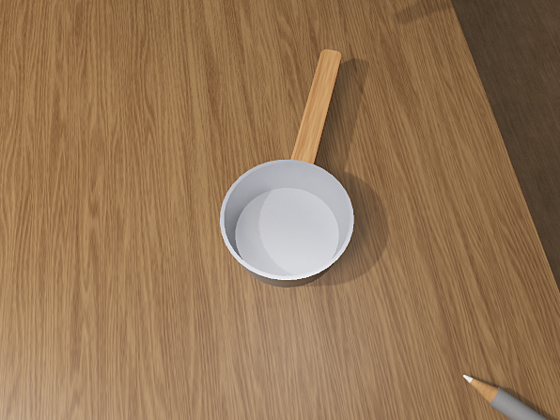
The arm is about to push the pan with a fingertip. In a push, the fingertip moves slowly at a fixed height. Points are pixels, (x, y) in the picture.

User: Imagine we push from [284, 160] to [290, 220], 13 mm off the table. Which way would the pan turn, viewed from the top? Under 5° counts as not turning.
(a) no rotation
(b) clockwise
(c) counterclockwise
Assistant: a
